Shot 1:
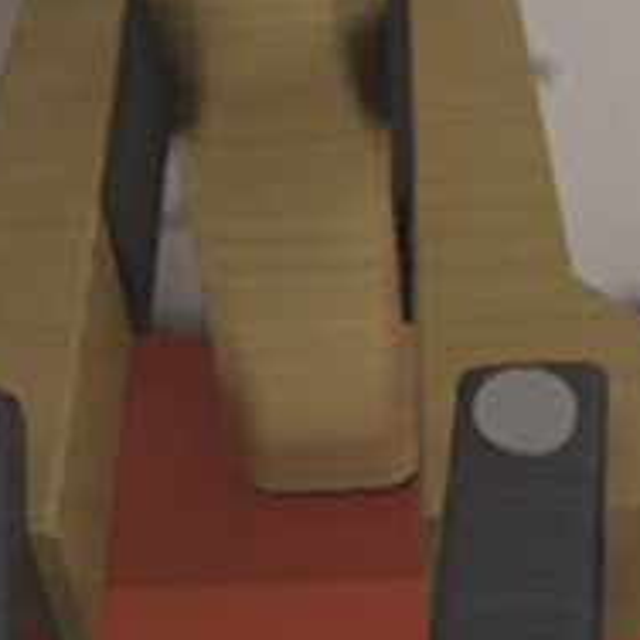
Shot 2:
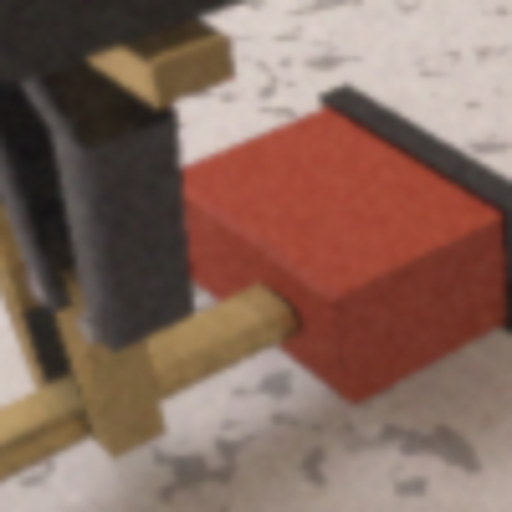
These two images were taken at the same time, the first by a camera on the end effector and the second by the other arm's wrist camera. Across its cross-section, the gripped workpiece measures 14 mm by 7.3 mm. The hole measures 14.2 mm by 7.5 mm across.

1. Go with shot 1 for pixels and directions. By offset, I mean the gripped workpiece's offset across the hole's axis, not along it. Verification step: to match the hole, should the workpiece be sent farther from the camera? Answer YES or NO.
YES
